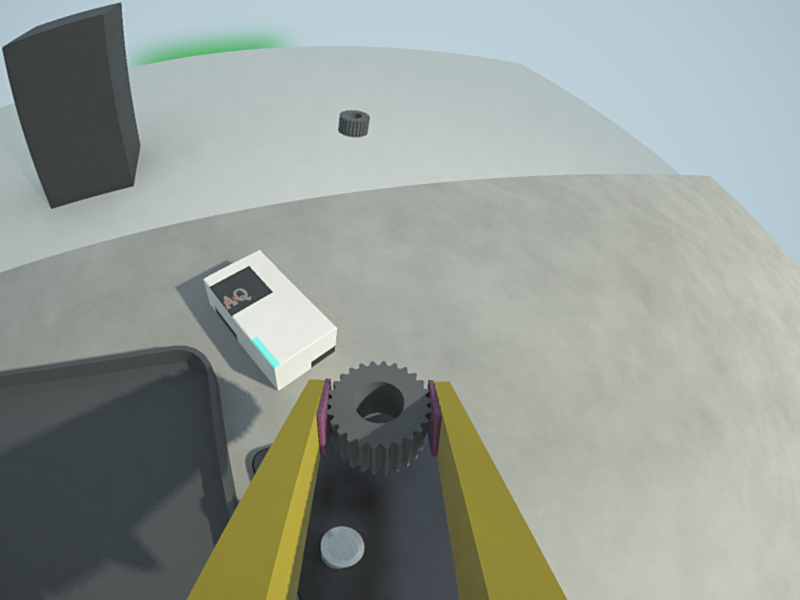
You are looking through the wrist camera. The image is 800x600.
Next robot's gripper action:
Tilt the grasped gear's rear end 8° right and 8° toward the bottom of the picture, pivoting on its leading end. Shift the grasped gear 8.8 mm left and 34.4 mm toward the bottom of the picture. Then push it straight on.

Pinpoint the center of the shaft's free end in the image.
(342,546)

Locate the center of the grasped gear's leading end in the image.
(378,431)

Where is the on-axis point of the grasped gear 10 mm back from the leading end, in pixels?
(379,414)

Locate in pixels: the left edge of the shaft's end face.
(327,545)

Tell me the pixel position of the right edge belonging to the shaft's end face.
(358,547)

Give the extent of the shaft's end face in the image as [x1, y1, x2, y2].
[327, 532, 358, 560]

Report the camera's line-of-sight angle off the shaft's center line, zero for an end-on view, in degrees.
5

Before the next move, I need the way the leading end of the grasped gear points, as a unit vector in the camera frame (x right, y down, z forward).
[-0.03, 0.75, 0.66]

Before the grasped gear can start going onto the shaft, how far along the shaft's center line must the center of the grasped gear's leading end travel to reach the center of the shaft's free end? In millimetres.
Hard to tell from nearly end-on: about 0 to 11 mm. A side view would help.

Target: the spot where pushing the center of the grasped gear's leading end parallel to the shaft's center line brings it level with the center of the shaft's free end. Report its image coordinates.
(376,437)

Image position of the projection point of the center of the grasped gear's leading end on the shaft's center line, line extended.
(344,544)

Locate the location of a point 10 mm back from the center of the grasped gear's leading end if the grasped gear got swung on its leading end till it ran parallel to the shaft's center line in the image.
(383,419)
